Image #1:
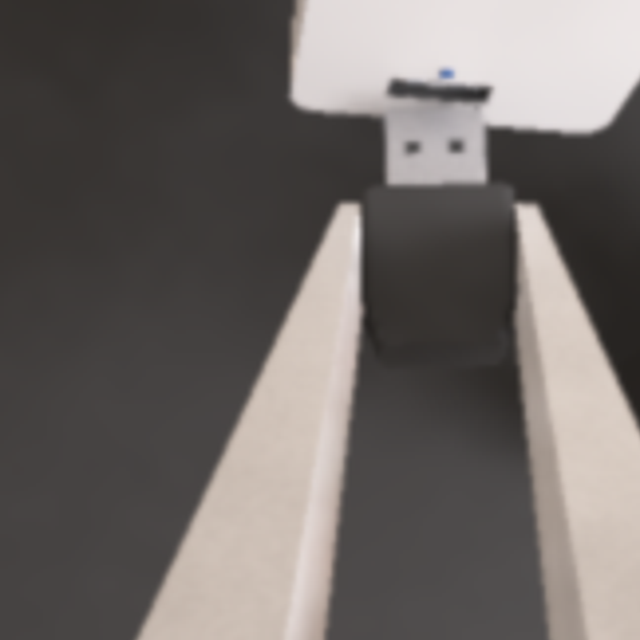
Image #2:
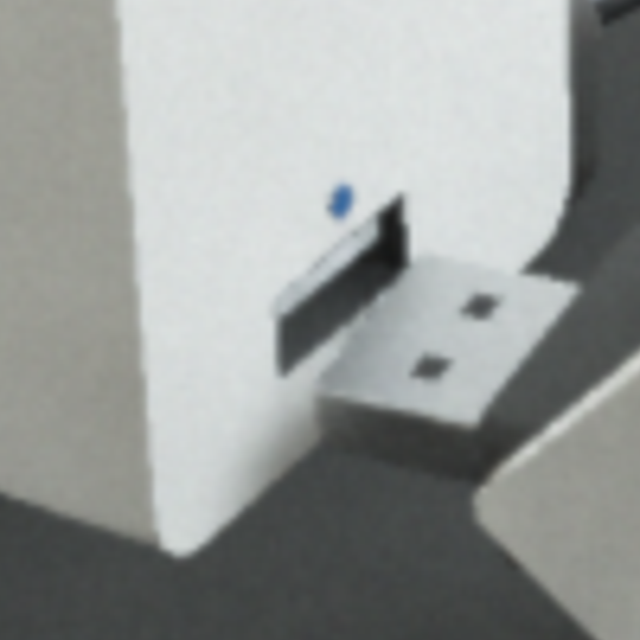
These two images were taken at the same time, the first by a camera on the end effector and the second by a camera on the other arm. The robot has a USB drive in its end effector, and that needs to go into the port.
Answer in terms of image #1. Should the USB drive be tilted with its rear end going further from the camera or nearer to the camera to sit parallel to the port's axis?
further
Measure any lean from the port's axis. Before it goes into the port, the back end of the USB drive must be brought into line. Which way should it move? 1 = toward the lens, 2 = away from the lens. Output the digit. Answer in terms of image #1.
2
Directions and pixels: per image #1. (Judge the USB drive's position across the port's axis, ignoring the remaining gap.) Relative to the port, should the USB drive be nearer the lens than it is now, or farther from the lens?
Nearer
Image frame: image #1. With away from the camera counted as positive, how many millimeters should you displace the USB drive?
-3.4 mm
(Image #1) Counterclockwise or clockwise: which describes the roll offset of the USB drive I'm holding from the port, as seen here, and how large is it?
Counterclockwise, 10°.
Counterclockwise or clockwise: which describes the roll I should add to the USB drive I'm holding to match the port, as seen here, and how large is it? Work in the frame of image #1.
Clockwise, 10°.
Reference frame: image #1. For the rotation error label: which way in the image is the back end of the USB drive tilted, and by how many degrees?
Right, 2°
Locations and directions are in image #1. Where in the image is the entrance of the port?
(439, 91)
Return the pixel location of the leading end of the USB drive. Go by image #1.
(434, 115)
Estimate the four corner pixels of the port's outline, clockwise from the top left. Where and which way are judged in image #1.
(392, 78), (492, 86), (484, 103), (387, 95)
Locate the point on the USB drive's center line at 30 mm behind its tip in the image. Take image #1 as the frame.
(440, 340)
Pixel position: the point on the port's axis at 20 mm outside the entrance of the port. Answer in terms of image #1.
(437, 243)
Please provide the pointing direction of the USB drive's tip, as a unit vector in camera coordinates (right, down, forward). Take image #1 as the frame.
[-0.03, -0.91, 0.42]
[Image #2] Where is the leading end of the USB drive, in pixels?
(372, 348)
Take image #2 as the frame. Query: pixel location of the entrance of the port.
(342, 284)
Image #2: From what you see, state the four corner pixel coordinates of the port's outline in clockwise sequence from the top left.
(275, 299), (402, 194), (405, 269), (280, 375)
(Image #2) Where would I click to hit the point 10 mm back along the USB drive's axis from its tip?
(533, 386)
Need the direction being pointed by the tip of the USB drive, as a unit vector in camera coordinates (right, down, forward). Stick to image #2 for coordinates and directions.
[-0.90, -0.24, 0.37]
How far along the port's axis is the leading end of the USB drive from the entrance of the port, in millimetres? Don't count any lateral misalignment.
1.8 mm
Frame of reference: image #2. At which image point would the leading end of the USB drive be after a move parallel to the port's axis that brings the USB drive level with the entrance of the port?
(344, 339)
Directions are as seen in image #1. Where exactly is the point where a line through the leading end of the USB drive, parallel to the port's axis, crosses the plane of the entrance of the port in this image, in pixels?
(434, 103)
